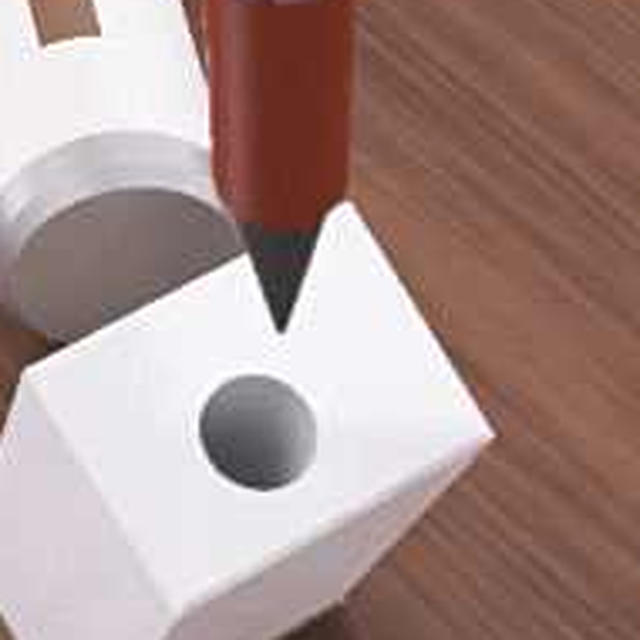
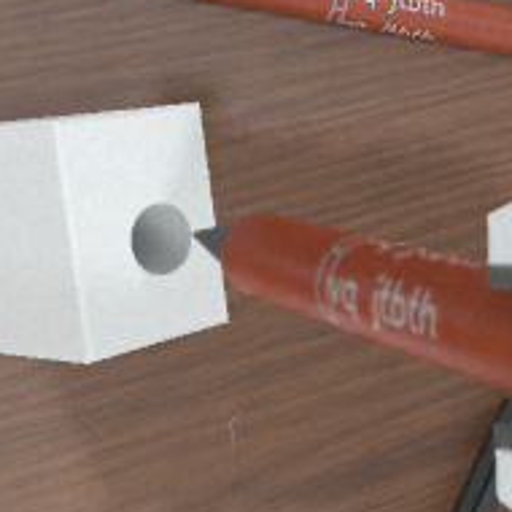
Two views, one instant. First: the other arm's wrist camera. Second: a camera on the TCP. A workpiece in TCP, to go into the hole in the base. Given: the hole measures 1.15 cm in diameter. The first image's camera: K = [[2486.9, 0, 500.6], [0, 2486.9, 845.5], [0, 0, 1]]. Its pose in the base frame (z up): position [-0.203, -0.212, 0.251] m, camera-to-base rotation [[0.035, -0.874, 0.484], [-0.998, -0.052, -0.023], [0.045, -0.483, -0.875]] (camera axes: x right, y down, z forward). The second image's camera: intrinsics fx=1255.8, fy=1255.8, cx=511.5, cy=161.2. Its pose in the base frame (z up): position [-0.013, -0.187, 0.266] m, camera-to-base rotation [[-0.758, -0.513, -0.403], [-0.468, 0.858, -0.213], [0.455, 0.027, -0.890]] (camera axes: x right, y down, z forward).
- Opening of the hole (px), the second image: (161, 239)
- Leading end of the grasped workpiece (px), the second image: (196, 234)
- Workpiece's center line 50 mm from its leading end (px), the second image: (358, 283)
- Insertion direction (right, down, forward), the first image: [-0.29, 0.14, 0.95]
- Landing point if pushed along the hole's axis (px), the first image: (248, 384)
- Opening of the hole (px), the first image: (259, 432)
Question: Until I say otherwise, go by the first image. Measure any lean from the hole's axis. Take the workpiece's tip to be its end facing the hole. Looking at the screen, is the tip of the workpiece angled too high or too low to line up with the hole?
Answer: Too low
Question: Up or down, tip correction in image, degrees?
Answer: Up 12°
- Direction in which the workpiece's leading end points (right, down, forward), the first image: [-0.08, 0.35, 0.93]
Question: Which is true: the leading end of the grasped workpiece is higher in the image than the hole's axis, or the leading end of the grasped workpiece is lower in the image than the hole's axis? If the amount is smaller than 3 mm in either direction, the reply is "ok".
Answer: Higher
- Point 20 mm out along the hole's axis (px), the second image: (243, 239)
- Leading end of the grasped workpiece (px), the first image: (281, 330)
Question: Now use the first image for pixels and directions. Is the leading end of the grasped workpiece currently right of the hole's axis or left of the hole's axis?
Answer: Left
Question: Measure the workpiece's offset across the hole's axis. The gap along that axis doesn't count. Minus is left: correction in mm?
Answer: 1.1 mm
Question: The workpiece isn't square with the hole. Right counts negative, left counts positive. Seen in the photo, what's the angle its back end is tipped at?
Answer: 12°
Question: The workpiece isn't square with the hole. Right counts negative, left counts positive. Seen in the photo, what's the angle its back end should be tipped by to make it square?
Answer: -12°
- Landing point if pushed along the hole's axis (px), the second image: (136, 233)
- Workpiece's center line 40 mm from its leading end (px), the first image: (280, 33)
